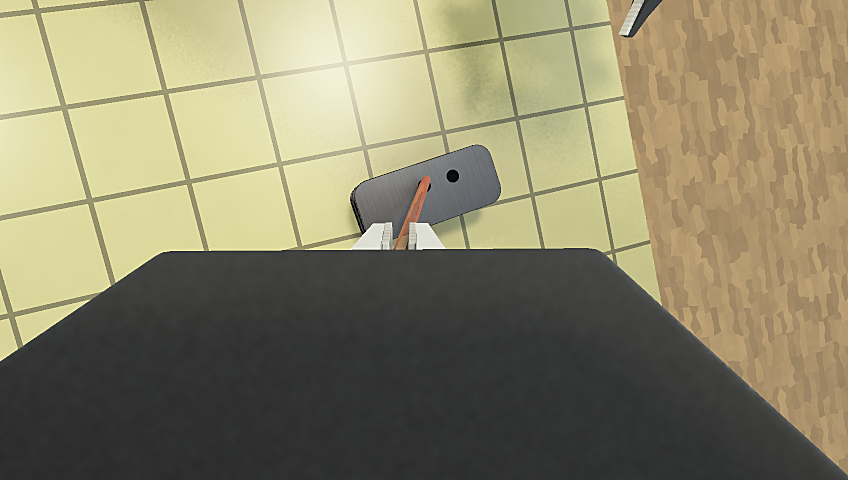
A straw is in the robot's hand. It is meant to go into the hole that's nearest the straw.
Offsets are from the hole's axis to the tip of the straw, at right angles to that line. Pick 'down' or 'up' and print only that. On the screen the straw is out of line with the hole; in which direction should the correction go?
down

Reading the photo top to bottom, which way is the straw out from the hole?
Toward the top

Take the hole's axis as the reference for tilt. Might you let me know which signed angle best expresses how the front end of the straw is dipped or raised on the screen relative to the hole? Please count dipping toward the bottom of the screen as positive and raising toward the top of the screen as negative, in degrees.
-17.3°

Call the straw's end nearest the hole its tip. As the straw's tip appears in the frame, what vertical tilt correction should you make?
Tip tilted down

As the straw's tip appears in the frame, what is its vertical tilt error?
Tip tilted up

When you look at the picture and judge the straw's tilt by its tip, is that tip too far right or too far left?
The tip is too far right.

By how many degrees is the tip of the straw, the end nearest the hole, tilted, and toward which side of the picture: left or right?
16.8° to the right

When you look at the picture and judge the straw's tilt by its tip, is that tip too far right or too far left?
The tip is too far right.
